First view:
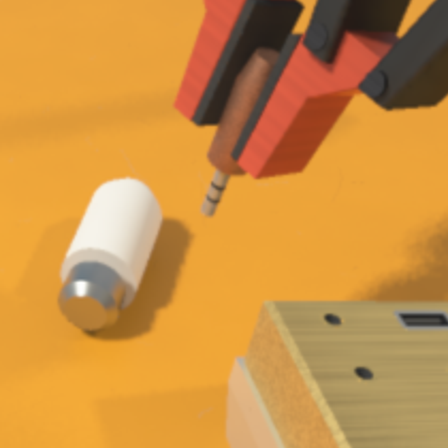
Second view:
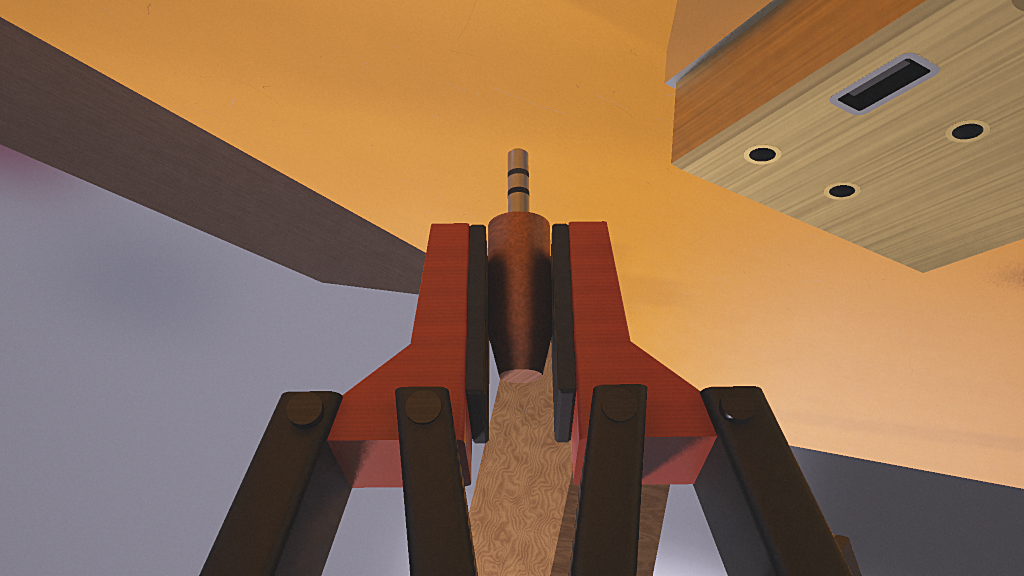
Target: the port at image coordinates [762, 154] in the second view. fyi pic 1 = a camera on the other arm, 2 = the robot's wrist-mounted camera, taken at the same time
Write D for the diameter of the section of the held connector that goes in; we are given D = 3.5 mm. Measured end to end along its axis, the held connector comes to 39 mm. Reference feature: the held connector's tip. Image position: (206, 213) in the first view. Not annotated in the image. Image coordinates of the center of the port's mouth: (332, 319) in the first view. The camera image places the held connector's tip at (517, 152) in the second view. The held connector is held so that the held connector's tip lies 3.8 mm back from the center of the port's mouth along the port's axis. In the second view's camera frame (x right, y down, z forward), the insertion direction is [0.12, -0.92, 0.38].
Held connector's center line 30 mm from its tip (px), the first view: (254, 97)
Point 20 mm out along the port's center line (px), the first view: (363, 241)
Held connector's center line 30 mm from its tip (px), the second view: (520, 319)
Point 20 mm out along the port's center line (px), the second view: (760, 264)
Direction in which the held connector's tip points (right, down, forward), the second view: [-0.01, -0.91, 0.41]
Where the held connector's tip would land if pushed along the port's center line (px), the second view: (520, 132)
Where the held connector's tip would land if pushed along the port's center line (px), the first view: (203, 227)
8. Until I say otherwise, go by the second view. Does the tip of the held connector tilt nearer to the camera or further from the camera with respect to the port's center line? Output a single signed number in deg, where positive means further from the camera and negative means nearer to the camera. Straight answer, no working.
1
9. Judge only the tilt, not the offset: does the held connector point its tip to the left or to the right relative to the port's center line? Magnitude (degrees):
Left, 8°
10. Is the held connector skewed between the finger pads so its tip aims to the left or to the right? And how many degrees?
0°
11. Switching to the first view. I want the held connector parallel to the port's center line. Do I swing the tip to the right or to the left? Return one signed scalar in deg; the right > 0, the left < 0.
7
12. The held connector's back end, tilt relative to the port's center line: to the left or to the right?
Right
